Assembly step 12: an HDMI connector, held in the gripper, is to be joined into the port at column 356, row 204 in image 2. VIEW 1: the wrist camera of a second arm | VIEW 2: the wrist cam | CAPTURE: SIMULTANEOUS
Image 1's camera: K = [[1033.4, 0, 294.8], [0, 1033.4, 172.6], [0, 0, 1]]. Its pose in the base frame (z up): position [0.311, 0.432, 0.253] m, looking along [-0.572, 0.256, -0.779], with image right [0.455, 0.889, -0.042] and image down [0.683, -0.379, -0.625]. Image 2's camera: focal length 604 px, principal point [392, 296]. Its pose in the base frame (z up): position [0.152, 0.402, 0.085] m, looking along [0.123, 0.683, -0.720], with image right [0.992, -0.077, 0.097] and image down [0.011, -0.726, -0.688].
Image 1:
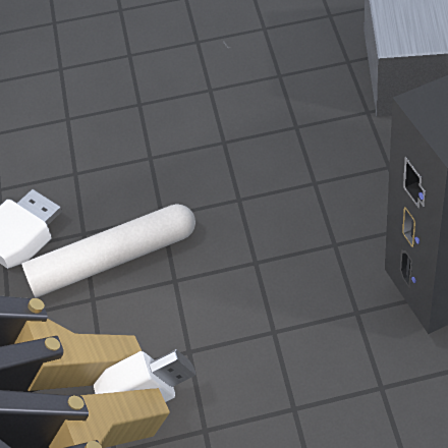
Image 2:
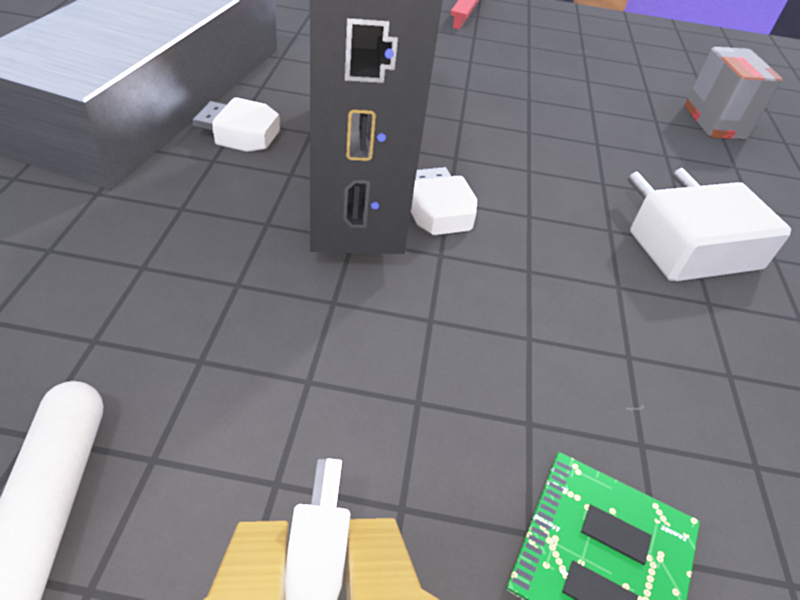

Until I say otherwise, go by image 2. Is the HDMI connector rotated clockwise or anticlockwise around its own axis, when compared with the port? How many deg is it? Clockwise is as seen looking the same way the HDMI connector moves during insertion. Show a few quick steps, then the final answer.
Across its leading end, its midline runs from [318, 463] to [340, 465]
Matched to the port, that would run from [318, 463] to [340, 465]
So it's rolled about 0°
Answer: 0°
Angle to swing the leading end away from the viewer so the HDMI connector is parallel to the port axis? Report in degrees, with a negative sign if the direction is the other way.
18
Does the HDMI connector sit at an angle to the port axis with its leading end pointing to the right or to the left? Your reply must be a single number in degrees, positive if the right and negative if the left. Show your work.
Leading end at [329, 464]
20 mm back along its center line: [314, 574]
If it were straight, that would be at [329, 568]
The difference has a component of 15.7 px to the left
At about 5.58 px/mm, that's 15.7 / 5.58 = 2.8 mm
Its rear end leans asin(2.8 / 20) = 8° that way, so its leading end points to the right
Answer: 8
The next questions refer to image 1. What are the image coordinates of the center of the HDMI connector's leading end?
[185, 360]
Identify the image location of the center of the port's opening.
[405, 267]
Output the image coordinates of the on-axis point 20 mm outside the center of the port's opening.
[349, 293]
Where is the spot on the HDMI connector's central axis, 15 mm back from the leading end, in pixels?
[142, 382]
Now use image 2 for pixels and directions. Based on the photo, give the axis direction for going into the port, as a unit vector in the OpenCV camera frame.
[-0.07, -0.73, 0.68]
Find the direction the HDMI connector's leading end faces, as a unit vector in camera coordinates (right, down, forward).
[0.09, -0.90, 0.43]
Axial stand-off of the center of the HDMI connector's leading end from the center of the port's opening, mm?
73.1 mm
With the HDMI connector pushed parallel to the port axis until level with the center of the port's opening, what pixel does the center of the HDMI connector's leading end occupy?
[330, 226]
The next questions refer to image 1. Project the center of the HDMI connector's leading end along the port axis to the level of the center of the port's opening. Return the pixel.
[394, 265]
